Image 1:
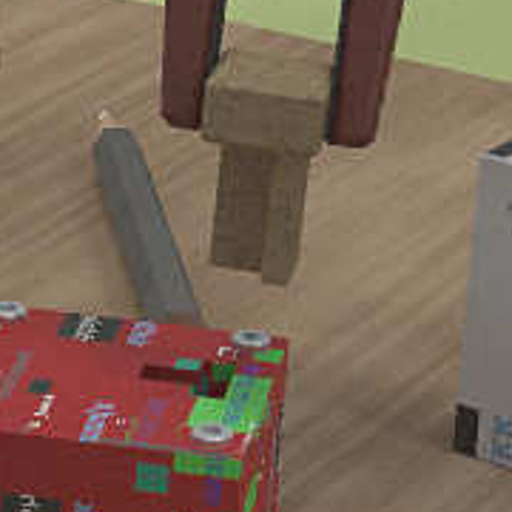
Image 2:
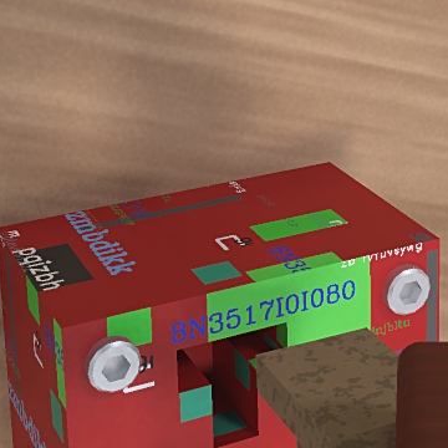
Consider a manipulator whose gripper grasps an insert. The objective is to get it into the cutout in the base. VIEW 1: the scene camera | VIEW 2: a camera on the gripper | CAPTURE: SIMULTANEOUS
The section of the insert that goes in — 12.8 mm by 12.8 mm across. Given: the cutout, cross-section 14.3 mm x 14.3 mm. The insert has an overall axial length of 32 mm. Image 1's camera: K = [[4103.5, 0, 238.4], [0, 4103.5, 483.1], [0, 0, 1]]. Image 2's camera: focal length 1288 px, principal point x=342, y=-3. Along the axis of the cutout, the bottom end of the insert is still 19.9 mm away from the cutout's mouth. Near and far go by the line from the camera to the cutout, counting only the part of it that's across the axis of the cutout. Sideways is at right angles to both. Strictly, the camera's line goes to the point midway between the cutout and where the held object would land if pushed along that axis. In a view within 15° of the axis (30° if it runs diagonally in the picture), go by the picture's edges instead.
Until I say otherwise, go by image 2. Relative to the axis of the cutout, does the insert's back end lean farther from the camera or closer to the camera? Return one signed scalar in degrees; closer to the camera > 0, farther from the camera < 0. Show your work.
If it were straight, the insert would be seen about 40° from end-on
It's seen about 37° from end-on
Its back end leans 40 - 37 = 3° closer to the camera, so its tip points farther from the camera
=> +3
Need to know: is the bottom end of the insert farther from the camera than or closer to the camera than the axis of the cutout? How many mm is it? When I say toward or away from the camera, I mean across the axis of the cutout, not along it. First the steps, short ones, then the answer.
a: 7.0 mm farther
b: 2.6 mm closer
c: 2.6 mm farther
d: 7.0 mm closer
Image 2: tip at x=314, y=396, cutout at x=234, y=389
Image 1: tip at x=251, y=267, cutout at x=185, y=376
Let g be the gap along the axis, d the offset away from image 2's camera, and s the offset to the right in image 2
s ≈ 6.1 mm
In image 2 it looks 6.2 mm out along the axis: 0.6 g + 0.8 d - 0.02 s = 6.2
In image 1 it looks 17.4 mm out along the axis: 0.92 g - 0.17 d - 0.35 s = 17.4
Solving: g = 19.9 mm, d = -7.0 mm
=> d
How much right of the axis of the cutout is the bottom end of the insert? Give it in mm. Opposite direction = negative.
+6.1
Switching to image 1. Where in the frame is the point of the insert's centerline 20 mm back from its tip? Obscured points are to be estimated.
x=265, y=144
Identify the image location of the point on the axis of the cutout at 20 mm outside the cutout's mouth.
x=193, y=257
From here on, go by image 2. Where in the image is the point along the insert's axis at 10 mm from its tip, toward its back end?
x=355, y=441
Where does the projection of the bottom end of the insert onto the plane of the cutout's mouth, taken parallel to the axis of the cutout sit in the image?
x=240, y=317
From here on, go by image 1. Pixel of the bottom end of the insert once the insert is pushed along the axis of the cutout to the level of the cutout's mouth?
x=243, y=386
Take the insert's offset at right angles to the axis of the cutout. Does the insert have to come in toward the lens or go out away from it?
out
